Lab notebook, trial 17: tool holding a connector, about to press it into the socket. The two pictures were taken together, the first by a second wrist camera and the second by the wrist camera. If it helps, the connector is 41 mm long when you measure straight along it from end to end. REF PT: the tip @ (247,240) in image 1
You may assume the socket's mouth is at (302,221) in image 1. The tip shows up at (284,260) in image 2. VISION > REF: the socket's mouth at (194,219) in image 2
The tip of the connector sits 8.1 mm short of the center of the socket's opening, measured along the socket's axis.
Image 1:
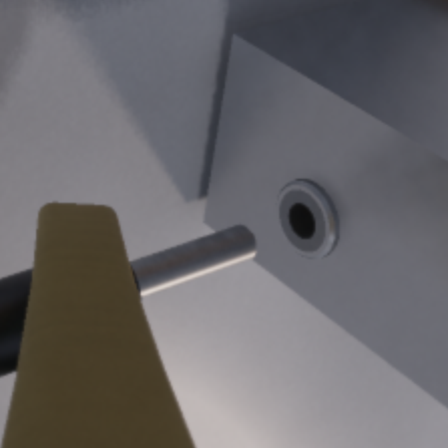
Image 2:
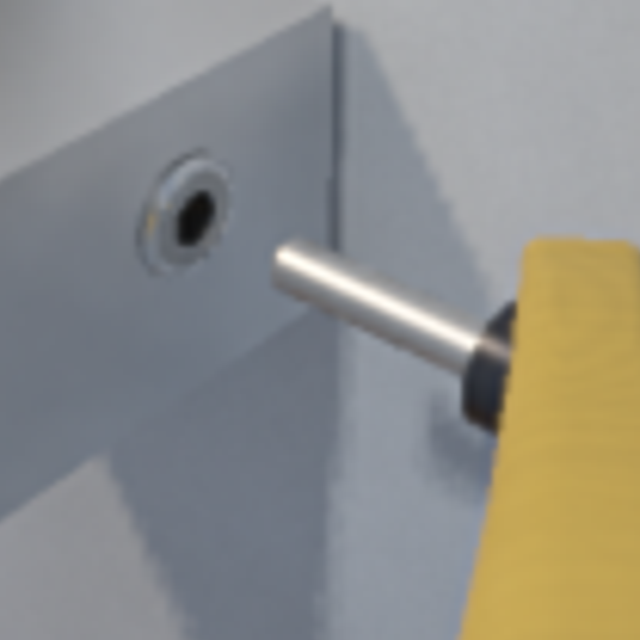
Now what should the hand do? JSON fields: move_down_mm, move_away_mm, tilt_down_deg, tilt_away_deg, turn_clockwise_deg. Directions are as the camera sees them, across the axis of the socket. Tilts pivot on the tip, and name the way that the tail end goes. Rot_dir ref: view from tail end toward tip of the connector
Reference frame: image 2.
{"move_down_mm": 0.0, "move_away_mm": 0.0, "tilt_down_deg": 0, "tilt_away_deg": -1, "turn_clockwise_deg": 0}
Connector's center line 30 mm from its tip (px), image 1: (15,322)
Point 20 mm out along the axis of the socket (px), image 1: (162,272)
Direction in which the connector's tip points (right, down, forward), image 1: [0.83, -0.25, 0.50]
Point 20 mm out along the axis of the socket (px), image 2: (424,325)
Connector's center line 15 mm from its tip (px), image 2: (463,344)
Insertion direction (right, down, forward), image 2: [-0.82, -0.36, 0.44]
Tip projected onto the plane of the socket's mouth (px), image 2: (194,219)
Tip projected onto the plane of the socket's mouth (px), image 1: (302,220)

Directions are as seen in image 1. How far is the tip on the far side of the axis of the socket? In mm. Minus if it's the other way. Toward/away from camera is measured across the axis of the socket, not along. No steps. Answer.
0.0
